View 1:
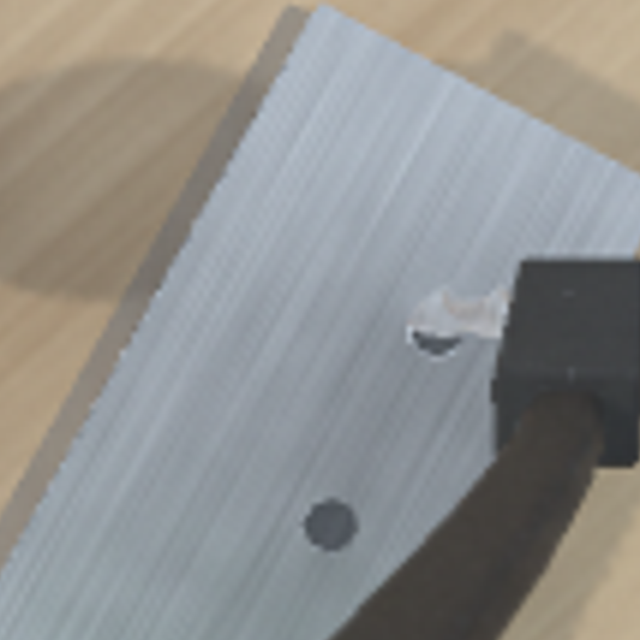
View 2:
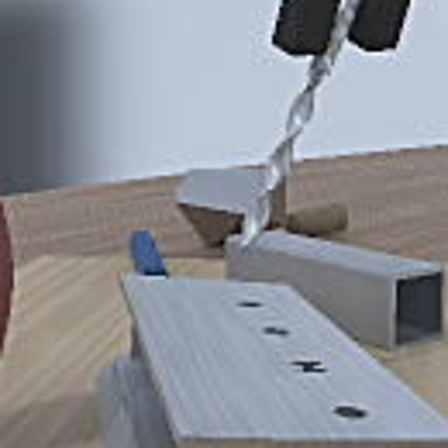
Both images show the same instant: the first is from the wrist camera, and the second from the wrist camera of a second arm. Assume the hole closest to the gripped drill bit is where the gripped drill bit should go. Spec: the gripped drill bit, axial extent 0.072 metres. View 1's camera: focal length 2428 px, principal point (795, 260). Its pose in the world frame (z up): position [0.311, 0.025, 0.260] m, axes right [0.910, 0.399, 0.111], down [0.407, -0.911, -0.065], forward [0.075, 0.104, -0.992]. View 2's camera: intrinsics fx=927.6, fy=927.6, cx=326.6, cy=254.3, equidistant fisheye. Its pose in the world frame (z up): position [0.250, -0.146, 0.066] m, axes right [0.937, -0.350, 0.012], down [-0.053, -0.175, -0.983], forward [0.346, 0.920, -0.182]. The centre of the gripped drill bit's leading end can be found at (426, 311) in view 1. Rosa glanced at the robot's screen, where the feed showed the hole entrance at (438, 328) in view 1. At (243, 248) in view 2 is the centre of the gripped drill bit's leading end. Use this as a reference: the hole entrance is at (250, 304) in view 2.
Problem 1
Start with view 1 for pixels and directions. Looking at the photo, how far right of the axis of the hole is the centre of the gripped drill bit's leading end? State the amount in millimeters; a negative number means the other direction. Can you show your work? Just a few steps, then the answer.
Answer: Leading end at (426, 311), hole at (438, 328)
Gap along the axis ≈ 11.2 mm
Pushed straight in, it lands at (419, 309)
Its miss has a component of 18.7 px left
Scale that way ≈ 10.39 px/mm
Offset = 18.7 / 10.39 = 1.8 mm
Answer: -1.8

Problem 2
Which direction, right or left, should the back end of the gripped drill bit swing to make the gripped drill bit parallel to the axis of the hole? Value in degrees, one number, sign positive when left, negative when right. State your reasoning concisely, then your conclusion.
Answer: Leading end at (426, 311)
10 mm back along its center line: (475, 311)
If it were straight, that would be at (434, 312)
The difference has a component of 41.8 px right
At about 11.34 px/mm, that's 41.8 / 11.34 = 3.7 mm
Its back end leans asin(3.7 / 10) = 22° that way, so its leading end points left
Answer: 22

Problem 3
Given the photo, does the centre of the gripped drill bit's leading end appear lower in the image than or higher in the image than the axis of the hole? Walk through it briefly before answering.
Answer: Leading end at (426, 311), hole at (438, 328)
Gap along the axis ≈ 11.2 mm
Pushed straight in, it lands at (419, 309)
Its miss has a component of 18.2 px up in the image
Scale that way ≈ 10.2 px/mm
Offset = 18.2 / 10.2 = 1.8 mm
Answer: higher
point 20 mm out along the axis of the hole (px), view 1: (453, 331)
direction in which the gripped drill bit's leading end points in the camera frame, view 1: [-0.56, 0.01, 0.83]
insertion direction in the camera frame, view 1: [-0.21, 0.01, 0.98]
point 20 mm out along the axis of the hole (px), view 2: (261, 206)
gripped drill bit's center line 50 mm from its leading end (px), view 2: (336, 30)
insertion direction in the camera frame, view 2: [-0.12, 0.98, 0.15]
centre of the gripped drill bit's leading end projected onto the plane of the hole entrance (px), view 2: (238, 302)
